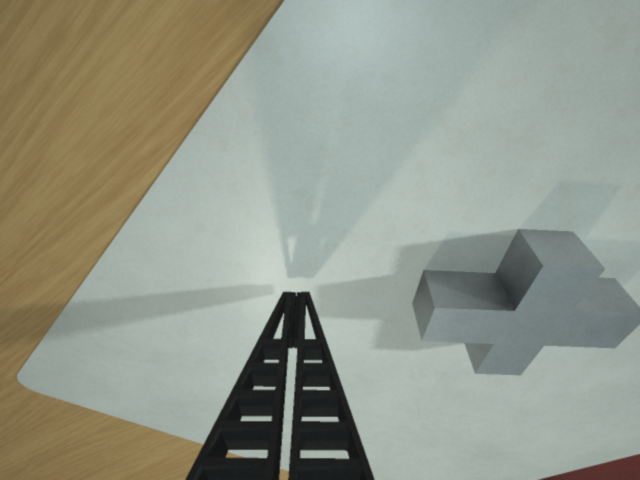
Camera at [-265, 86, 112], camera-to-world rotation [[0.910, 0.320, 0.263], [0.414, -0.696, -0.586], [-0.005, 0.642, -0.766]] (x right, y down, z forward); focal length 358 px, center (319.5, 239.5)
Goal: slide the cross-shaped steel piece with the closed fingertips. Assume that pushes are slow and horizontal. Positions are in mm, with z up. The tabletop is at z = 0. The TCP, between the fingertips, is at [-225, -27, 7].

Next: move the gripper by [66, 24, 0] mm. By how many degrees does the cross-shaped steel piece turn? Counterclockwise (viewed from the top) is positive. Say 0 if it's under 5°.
0

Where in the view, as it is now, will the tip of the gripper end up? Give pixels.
[453, 305]

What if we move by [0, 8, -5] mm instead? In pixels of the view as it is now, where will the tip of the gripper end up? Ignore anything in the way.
[304, 276]

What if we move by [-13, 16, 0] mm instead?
[282, 263]

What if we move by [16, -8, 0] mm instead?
[322, 316]
